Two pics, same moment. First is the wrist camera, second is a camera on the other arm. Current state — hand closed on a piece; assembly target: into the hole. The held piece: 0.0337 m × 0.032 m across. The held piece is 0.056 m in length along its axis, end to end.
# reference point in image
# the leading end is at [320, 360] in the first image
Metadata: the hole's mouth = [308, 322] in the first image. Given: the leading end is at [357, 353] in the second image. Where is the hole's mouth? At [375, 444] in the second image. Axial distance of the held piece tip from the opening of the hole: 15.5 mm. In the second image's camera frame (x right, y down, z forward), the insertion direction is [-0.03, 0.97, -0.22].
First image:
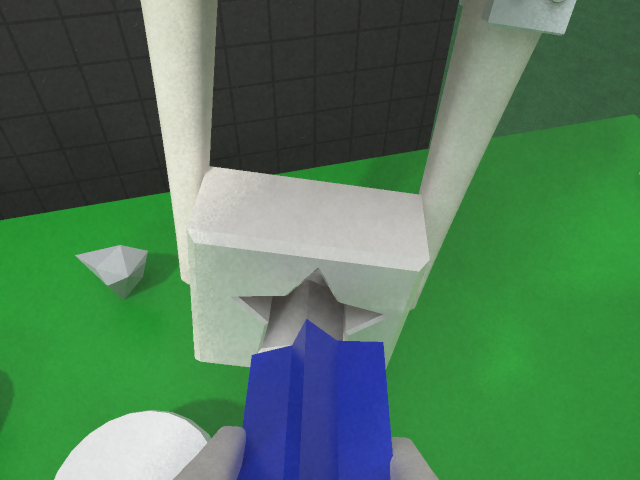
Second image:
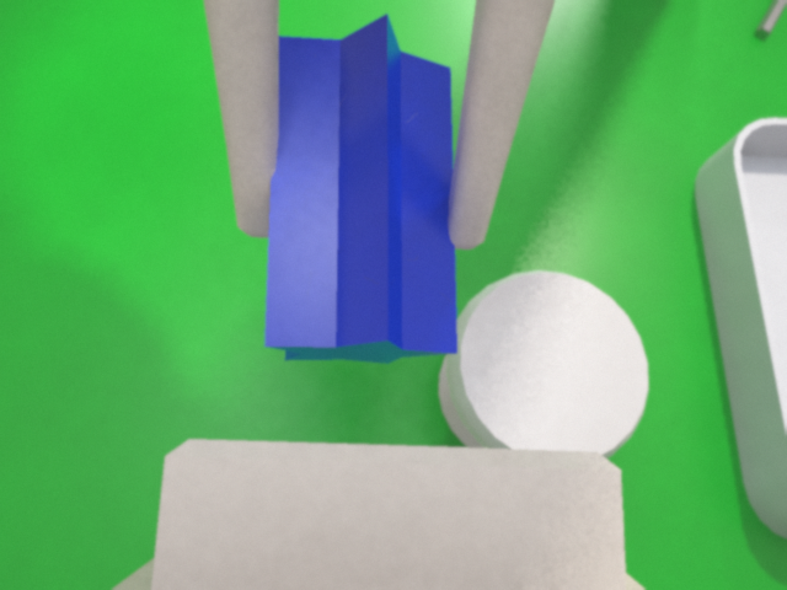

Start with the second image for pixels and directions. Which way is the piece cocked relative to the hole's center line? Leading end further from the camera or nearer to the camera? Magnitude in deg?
1° further
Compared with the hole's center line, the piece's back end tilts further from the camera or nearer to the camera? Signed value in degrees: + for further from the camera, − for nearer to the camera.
-1
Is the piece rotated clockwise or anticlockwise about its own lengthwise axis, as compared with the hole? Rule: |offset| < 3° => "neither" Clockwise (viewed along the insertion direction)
Anticlockwise
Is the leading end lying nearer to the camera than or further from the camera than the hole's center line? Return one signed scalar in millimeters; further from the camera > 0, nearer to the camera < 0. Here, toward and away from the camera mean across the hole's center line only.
-5.0
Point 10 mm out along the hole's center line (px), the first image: [305, 351]
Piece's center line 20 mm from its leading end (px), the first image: [319, 434]
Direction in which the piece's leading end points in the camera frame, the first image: [0.02, -0.69, 0.72]
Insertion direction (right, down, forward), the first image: [0.05, -0.70, 0.71]
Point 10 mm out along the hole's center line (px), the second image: [377, 388]
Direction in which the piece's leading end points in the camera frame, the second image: [0.00, 0.98, -0.21]
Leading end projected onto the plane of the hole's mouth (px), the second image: [353, 444]
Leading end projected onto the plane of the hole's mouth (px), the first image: [323, 312]
